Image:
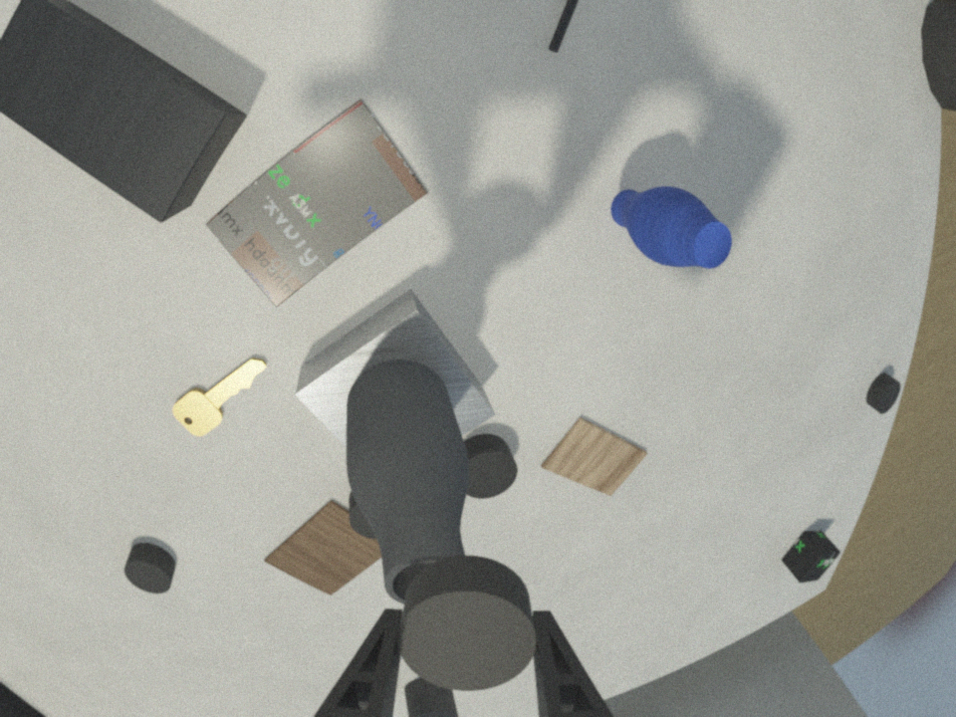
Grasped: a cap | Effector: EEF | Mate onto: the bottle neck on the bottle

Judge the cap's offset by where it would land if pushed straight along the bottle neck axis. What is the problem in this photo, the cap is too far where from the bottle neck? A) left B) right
B
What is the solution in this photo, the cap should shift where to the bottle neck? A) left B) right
A
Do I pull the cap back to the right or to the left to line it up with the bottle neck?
left
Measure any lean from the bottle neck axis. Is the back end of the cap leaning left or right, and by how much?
Left, 10.0°
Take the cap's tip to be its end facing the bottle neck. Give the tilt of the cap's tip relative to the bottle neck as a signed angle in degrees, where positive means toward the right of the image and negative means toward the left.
+10.0°
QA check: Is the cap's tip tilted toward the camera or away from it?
The tip is tilted 19.5° away from the camera.
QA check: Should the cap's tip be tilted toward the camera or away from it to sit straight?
The tip should be tilted 19.5° toward the camera.
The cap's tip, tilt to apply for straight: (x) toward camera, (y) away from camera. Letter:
x
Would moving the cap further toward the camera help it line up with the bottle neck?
No
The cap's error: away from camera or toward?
Toward the camera.
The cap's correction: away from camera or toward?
Away from the camera.
